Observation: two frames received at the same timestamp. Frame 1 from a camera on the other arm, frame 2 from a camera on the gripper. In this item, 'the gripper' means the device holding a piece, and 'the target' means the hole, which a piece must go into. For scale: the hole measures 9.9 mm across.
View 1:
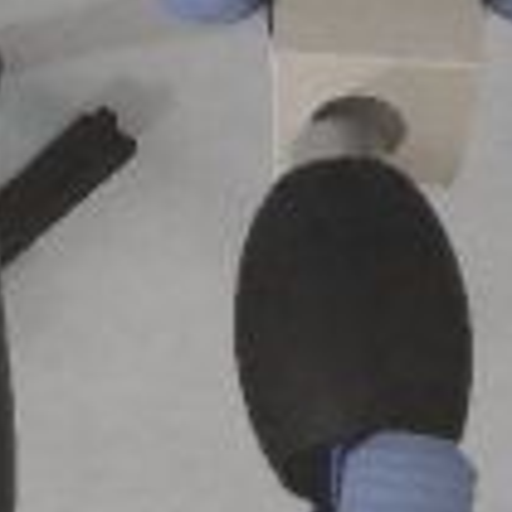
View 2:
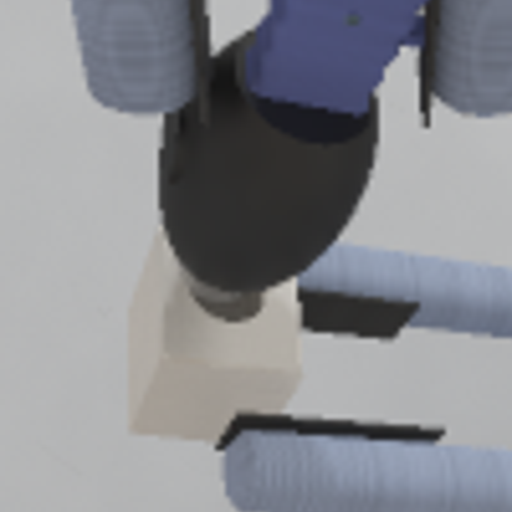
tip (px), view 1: (336, 148)
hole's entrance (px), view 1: (357, 130)
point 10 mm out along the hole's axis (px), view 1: (356, 208)
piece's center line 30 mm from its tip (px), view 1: (359, 404)
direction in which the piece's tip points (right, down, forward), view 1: [-0.08, -0.90, 0.43]
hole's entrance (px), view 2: (227, 289)
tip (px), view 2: (214, 269)
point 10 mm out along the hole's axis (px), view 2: (249, 241)
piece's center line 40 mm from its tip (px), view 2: (317, 60)
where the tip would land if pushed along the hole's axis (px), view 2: (212, 274)
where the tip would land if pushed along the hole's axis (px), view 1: (336, 141)

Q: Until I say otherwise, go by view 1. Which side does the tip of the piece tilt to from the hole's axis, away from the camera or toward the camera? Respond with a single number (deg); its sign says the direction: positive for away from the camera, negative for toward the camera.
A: -1

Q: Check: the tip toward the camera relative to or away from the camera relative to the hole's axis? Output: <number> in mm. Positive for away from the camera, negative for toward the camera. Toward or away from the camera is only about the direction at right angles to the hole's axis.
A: 2

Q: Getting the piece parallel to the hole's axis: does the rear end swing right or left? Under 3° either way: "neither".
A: left

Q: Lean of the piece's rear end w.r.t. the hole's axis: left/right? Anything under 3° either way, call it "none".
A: right

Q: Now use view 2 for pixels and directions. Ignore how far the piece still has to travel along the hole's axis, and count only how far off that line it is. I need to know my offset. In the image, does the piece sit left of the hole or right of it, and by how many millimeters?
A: Left of it, 3 mm

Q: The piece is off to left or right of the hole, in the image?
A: Left
